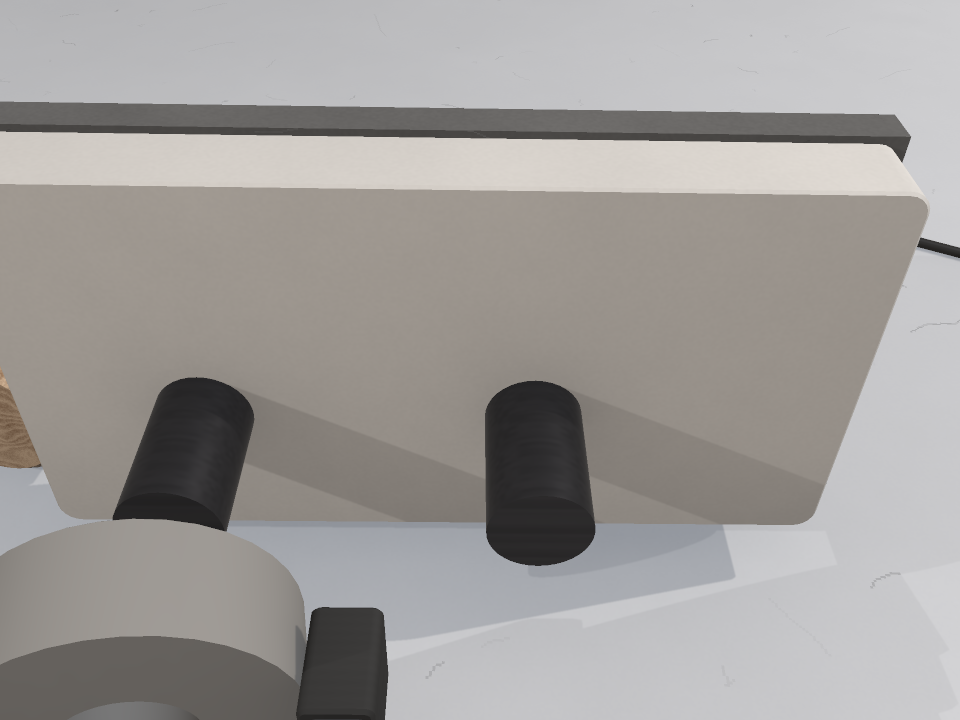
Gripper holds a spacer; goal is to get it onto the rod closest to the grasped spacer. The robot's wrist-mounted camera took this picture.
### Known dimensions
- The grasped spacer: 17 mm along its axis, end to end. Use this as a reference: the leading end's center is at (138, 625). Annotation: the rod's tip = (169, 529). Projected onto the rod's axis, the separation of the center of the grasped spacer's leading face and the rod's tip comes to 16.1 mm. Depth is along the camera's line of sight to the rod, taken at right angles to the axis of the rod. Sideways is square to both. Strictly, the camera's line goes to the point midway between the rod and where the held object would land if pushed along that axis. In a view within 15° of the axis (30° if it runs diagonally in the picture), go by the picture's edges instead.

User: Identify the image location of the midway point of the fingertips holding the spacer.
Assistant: (144, 640)

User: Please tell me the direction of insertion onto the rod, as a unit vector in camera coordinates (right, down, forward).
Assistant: [0.00, -0.65, 0.76]

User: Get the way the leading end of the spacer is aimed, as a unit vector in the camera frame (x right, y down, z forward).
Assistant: [-0.20, -0.64, 0.74]

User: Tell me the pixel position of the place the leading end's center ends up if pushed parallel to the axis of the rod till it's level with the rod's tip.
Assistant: (166, 534)

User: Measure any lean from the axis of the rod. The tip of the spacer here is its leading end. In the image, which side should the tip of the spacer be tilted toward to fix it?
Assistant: Right

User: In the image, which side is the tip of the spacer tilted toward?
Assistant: Left

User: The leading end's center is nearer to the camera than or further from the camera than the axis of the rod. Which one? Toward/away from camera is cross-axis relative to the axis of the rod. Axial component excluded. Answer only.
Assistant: further

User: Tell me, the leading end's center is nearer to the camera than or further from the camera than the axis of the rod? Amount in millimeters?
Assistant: 1 mm further
